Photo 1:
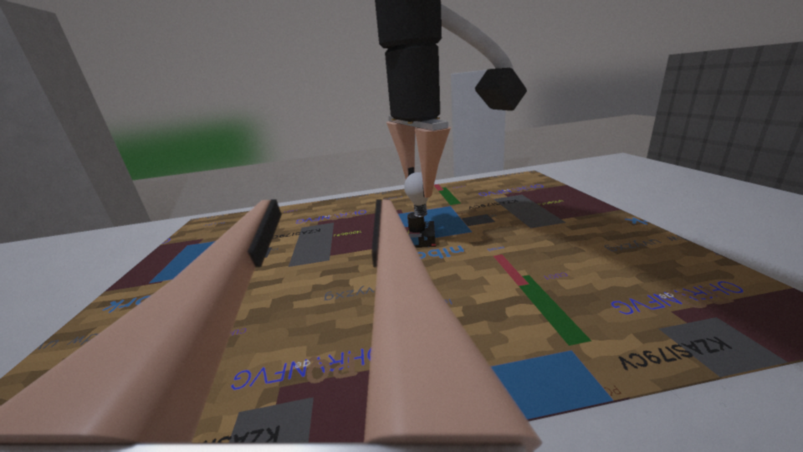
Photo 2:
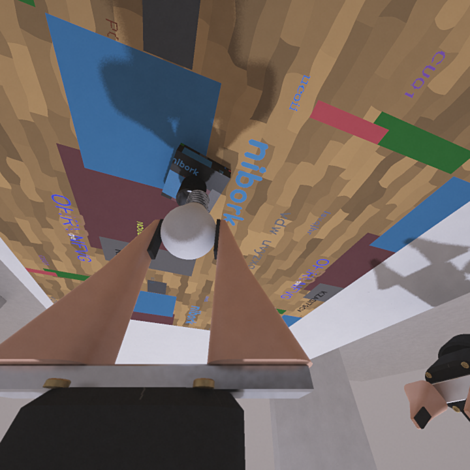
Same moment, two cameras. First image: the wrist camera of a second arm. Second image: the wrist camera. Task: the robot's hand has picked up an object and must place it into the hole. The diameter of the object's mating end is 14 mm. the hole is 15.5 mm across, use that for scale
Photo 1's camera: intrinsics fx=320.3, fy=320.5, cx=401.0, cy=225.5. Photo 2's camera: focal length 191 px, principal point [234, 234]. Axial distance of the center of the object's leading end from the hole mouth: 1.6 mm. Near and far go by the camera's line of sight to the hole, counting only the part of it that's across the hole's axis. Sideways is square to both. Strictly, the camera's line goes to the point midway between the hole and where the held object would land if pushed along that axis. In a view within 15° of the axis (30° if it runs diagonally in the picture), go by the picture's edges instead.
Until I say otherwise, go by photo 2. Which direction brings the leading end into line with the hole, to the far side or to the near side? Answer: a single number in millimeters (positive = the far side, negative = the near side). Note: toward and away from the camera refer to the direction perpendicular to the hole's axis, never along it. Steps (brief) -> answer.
Photo 2: leading end at [199, 198], hole at [189, 200]
Photo 1: leading end at [420, 214], hole at [415, 214]
Let g be the gap along the axis, d the offset away from photo 2's camera, and s the offset to the right in photo 2
s ≈ 5.3 mm
In photo 2 it looks -3.5 mm out along the axis: 0.61 g + 0.8 d - 0.03 s = -3.5
In photo 1 it looks -0.4 mm out along the axis: 0.92 g - 0.03 d - 0.38 s = -0.4
Solving: g = 1.6 mm, d = -5.4 mm
Answer: 5.4

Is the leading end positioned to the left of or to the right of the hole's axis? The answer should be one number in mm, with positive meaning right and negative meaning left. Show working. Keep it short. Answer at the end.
Leading end at [199, 198], hole at [189, 200]
Gap along the axis ≈ 1.6 mm
Pushed straight in, it lands at [199, 197]
Its miss has a component of 8.2 px right
Scale that way ≈ 1.56 px/mm
Offset = 8.2 / 1.56 = 5.3 mm
Answer: 5.3

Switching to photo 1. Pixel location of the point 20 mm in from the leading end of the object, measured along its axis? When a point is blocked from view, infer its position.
[419, 197]

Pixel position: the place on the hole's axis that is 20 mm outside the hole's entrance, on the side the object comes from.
[414, 197]

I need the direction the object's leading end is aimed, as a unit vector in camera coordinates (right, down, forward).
[0.11, 0.90, 0.42]

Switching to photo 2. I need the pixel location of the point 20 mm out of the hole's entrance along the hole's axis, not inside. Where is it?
[183, 220]

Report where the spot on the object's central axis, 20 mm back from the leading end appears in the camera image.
[193, 218]

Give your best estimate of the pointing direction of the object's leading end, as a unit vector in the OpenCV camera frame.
[0.03, -0.71, 0.70]

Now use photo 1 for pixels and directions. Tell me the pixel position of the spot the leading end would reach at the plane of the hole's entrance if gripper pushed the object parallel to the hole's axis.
[421, 216]
